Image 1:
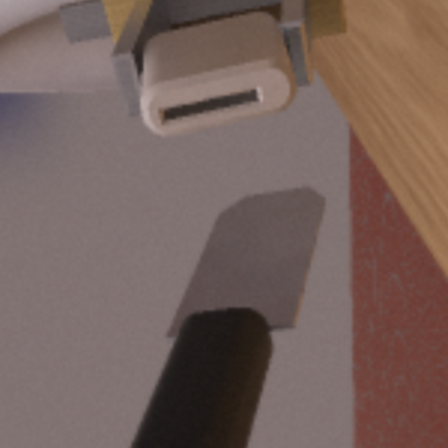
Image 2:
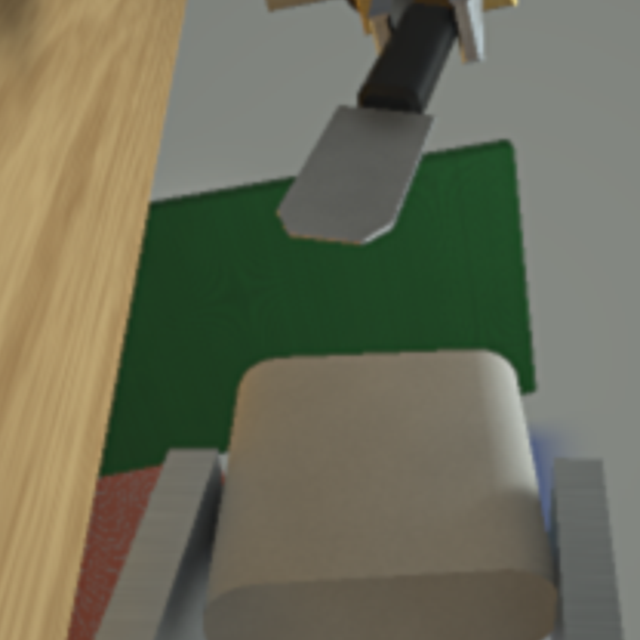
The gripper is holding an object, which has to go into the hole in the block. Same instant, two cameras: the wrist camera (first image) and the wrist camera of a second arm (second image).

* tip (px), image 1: (277, 192)
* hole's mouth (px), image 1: (210, 106)
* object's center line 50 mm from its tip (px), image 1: (237, 309)
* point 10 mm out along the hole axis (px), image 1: (212, 120)
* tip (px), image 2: (325, 238)
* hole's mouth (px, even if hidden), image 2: (395, 390)
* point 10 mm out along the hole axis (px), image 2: (393, 352)
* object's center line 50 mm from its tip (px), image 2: (379, 127)
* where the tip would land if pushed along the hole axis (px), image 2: (314, 409)
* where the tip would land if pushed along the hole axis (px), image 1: (259, 106)

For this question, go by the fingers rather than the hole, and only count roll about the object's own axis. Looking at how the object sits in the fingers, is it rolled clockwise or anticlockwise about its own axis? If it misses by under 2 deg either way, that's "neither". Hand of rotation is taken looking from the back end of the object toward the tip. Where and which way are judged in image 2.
anticlockwise

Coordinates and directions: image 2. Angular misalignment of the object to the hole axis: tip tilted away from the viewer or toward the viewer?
away

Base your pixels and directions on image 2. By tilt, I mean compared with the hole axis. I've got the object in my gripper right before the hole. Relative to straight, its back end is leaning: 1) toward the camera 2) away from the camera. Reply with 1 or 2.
1

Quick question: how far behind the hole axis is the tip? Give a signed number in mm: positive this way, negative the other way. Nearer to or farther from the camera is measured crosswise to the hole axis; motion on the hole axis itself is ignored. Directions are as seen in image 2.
+3.6

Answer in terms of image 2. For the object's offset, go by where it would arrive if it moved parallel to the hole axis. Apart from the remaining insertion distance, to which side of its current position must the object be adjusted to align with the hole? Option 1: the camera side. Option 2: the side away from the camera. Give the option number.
1

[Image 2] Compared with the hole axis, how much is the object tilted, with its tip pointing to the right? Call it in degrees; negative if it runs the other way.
-13

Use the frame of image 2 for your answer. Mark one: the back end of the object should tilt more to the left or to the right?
left

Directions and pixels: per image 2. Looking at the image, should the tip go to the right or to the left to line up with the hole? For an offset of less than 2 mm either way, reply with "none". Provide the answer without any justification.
right
